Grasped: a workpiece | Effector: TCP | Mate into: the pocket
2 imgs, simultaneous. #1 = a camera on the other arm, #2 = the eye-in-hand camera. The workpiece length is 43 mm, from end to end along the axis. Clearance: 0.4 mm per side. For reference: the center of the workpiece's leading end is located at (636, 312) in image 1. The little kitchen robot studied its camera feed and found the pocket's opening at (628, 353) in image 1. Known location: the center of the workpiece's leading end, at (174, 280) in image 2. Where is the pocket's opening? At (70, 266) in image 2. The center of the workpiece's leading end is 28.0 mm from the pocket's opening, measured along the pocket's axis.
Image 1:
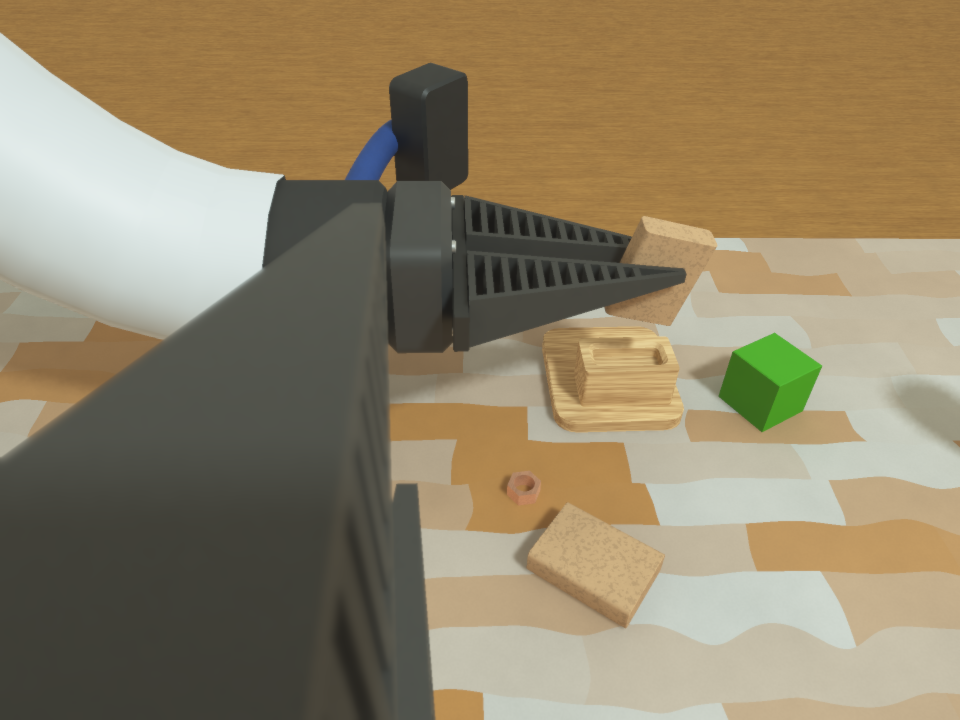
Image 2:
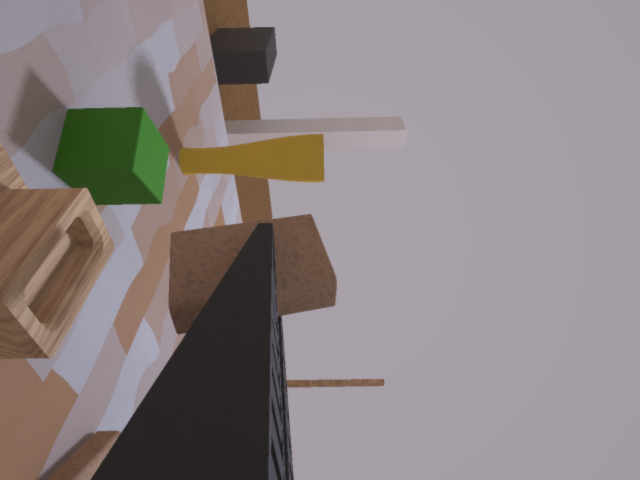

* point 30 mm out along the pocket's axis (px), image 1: (637, 301)
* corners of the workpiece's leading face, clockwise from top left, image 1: (601, 297), (665, 309), (672, 327), (605, 314)
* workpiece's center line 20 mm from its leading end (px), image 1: (655, 276)
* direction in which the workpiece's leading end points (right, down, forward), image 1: [-0.25, 0.71, 0.66]
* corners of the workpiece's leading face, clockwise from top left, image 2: (170, 229), (178, 258), (177, 338), (167, 308)
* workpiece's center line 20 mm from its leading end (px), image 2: (245, 269)
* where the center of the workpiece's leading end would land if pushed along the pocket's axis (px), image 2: (75, 282)
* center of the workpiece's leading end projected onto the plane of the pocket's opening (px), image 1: (627, 360)

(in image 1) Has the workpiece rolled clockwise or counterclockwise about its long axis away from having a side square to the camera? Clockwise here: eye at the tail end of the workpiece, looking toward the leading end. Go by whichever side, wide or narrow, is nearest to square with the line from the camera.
counterclockwise

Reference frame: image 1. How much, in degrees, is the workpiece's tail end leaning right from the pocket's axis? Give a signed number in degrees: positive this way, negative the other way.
14

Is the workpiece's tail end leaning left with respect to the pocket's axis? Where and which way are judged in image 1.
no

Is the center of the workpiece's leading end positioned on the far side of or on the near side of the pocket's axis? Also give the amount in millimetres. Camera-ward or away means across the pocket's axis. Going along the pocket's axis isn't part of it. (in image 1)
near side, 5.0 mm

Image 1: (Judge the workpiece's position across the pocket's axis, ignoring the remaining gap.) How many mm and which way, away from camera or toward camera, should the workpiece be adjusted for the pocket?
5.0 mm away from the camera.

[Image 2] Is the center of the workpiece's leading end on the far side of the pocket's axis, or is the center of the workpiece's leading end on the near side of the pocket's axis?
far side

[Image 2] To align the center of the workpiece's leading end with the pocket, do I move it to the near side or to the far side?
near side
